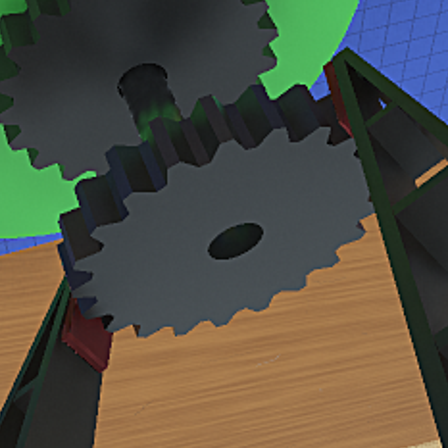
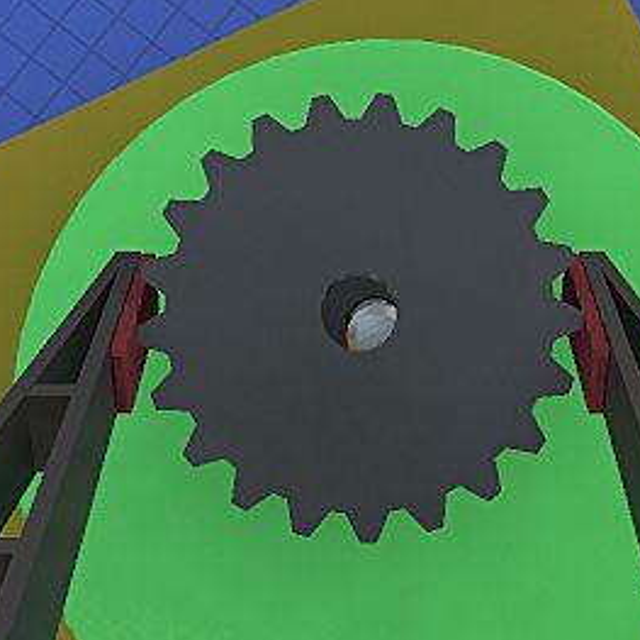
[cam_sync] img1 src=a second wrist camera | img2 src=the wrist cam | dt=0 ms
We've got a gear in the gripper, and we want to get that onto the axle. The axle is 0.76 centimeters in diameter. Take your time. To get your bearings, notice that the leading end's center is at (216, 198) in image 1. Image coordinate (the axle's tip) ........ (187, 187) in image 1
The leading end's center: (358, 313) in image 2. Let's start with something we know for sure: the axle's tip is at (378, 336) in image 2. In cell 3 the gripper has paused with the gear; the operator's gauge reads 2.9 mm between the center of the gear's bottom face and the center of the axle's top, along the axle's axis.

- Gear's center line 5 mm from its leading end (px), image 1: (228, 225)
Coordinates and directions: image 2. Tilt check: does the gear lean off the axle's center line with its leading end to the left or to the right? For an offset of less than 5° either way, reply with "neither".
neither
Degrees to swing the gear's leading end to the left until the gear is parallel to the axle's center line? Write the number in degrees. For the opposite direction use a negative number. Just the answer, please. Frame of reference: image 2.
-1
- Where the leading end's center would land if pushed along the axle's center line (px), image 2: (358, 312)
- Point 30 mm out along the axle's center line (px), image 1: (259, 356)
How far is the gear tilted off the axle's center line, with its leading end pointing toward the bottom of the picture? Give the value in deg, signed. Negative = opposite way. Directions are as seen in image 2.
+4
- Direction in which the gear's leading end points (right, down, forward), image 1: [-0.36, -0.70, 0.62]
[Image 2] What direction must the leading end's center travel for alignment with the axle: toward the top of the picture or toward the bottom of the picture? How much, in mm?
2.8 mm down
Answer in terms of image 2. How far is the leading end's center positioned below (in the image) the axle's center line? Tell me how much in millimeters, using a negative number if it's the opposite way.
-2.8
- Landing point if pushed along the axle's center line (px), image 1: (209, 184)
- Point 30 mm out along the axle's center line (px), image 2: (383, 352)
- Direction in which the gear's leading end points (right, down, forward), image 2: [-0.02, 0.17, 0.99]
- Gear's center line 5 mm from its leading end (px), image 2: (359, 312)
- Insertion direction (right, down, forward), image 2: [0.00, 0.10, 0.99]
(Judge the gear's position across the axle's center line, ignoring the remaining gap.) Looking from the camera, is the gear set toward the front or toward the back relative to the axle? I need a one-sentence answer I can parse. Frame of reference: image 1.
It is set toward the back.
